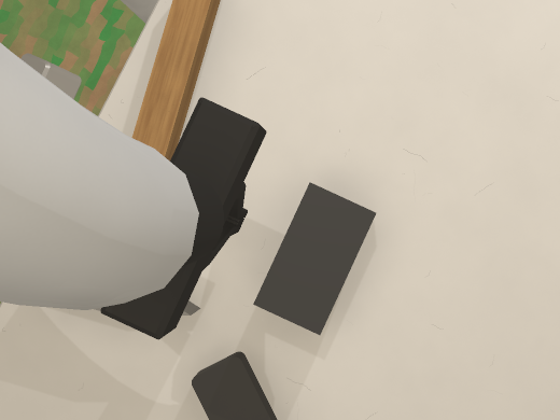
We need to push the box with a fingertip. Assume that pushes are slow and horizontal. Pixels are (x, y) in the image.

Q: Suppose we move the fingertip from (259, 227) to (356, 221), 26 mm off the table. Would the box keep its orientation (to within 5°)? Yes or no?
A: No
